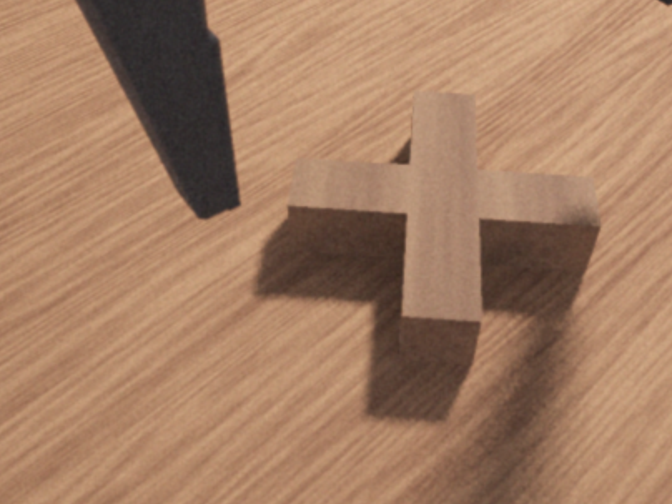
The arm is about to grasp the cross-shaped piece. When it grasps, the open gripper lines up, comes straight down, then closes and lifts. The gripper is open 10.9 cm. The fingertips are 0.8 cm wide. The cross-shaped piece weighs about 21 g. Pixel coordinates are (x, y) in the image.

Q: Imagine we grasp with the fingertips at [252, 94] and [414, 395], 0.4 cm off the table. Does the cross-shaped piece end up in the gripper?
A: No
